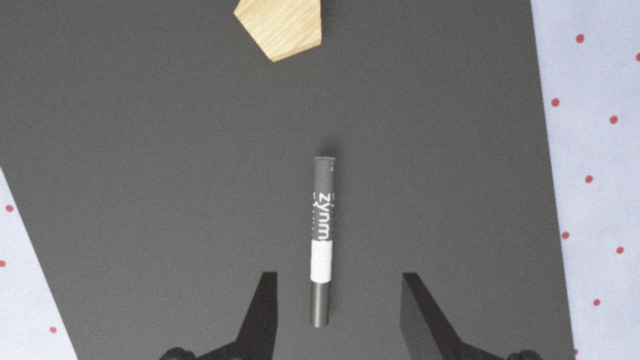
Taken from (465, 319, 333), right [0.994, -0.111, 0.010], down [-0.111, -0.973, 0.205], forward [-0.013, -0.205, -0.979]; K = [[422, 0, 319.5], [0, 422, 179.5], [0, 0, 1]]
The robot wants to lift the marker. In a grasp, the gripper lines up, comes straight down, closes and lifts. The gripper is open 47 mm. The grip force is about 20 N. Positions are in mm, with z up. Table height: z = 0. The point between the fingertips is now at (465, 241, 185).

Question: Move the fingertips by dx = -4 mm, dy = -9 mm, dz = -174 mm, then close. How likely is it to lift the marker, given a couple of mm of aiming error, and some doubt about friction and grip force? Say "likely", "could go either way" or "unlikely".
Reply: could go either way

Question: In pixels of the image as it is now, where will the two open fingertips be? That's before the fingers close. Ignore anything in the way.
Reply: (293, 204) and (353, 204)

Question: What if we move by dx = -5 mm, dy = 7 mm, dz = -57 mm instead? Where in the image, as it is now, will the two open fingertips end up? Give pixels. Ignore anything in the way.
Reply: (276, 233) and (368, 234)

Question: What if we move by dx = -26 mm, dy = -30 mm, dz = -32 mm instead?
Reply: (237, 329) and (337, 330)
